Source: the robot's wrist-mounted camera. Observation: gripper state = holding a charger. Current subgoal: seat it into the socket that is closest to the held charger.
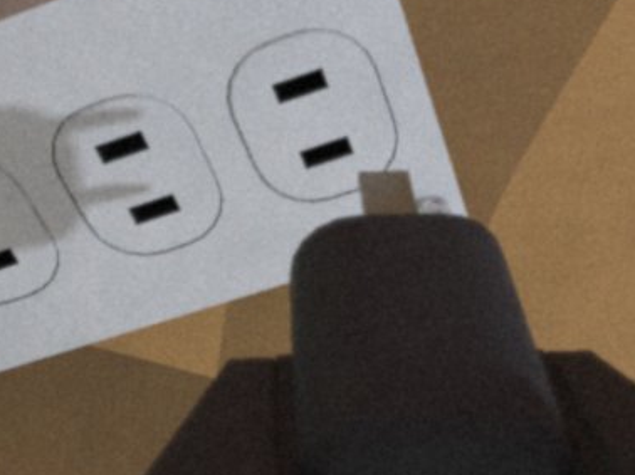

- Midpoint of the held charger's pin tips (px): (380, 216)
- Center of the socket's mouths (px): (313, 120)
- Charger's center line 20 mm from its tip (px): (397, 311)
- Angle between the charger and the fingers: 11°
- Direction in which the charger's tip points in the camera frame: [-0.02, -0.56, 0.83]
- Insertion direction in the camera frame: [-0.02, -0.56, 0.83]
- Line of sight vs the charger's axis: 33°
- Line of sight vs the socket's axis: 27°
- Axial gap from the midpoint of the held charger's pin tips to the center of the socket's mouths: 34 mm
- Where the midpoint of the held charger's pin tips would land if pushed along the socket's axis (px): (360, 101)
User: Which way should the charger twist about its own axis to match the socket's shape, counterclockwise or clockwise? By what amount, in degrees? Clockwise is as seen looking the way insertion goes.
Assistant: 19° counterclockwise
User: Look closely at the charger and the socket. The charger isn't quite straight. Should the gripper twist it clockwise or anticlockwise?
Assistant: anticlockwise
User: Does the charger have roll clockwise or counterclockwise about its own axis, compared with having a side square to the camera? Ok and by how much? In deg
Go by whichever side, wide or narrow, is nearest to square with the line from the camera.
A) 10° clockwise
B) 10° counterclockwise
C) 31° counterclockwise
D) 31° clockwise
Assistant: A
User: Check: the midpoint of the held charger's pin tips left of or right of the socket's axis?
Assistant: Right
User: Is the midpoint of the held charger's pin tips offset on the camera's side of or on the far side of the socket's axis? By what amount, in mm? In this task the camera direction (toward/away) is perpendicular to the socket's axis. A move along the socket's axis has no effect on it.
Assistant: 2 mm to the camera's side
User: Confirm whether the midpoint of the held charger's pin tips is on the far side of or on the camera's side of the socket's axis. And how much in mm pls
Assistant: 2 mm to the camera's side
